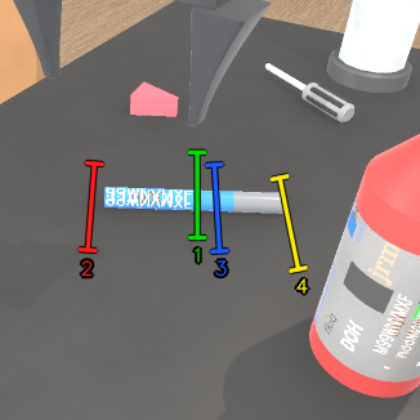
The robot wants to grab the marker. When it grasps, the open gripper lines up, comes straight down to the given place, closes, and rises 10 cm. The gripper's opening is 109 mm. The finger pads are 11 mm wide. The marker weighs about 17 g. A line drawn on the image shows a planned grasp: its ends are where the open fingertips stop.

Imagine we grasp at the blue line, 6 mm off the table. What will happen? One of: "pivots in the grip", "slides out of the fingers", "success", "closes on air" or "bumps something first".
success
